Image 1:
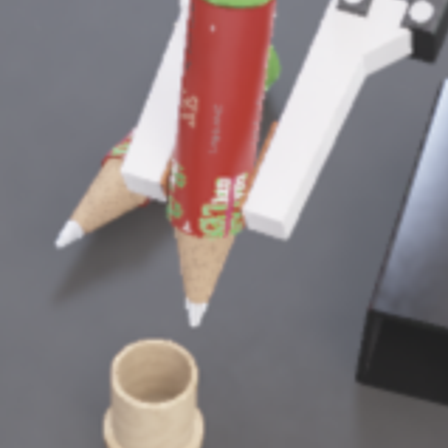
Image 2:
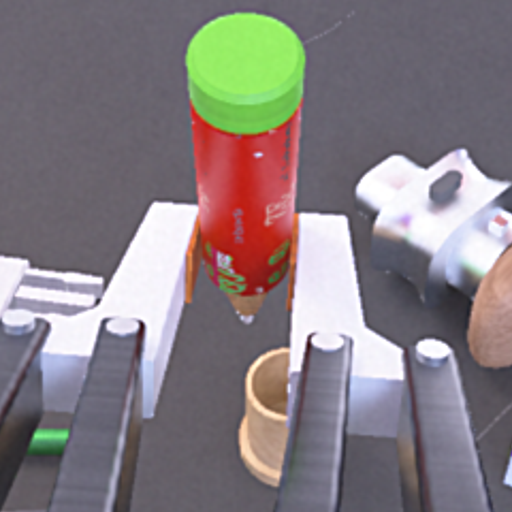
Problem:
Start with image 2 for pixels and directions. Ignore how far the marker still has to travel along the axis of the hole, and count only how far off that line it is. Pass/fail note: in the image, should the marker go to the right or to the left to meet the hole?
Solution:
To the right

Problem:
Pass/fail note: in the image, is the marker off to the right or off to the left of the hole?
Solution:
Off to the left

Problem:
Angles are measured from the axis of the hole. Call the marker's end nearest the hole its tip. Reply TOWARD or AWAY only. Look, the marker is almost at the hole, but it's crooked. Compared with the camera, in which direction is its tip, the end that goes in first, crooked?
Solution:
AWAY
